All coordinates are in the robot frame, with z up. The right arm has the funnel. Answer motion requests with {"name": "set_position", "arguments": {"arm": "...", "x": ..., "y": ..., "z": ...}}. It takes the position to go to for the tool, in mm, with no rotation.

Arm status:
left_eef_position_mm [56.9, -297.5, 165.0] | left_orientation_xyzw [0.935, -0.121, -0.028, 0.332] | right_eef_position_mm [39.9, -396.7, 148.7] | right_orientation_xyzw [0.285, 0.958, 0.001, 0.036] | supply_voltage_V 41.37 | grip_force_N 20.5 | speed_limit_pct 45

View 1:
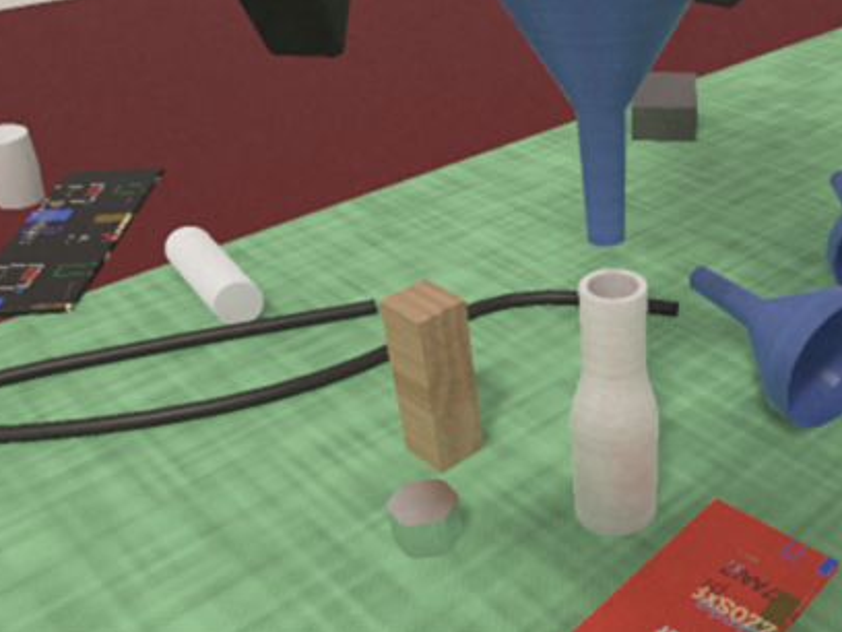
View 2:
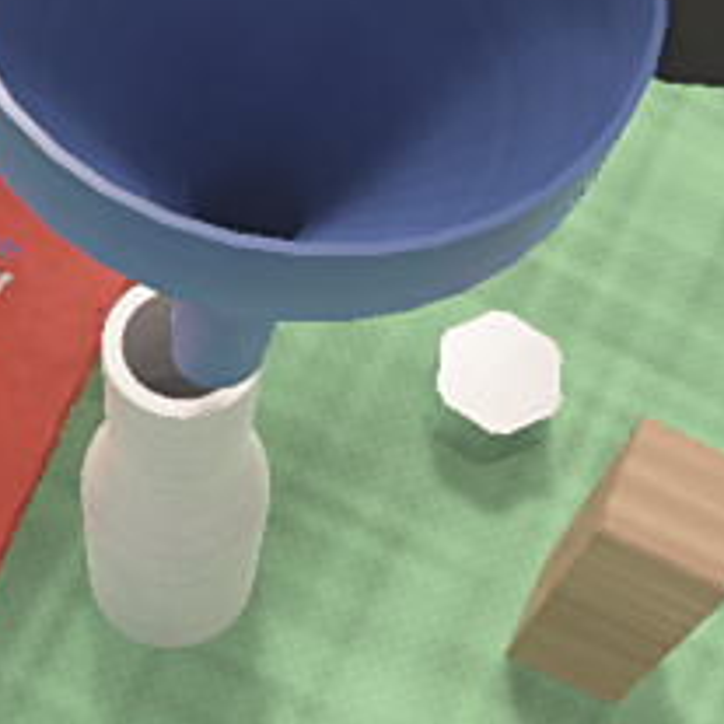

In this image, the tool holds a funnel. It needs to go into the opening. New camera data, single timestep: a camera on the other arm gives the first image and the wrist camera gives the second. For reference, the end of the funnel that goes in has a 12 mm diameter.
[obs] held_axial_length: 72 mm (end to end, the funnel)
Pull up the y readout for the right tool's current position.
-396.7 mm
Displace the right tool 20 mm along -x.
{"name": "set_position", "arguments": {"arm": "right", "x": 19.9, "y": -396.7, "z": 148.7}}
